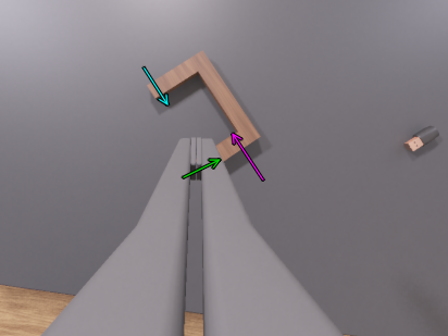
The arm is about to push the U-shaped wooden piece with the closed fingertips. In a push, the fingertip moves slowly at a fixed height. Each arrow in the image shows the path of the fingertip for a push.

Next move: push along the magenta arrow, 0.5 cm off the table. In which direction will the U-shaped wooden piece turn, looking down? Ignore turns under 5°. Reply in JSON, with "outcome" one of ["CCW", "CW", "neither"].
{"outcome": "neither"}

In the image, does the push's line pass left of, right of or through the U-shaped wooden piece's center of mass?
Through it

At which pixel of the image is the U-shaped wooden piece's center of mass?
(210, 106)

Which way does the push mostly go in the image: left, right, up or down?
up
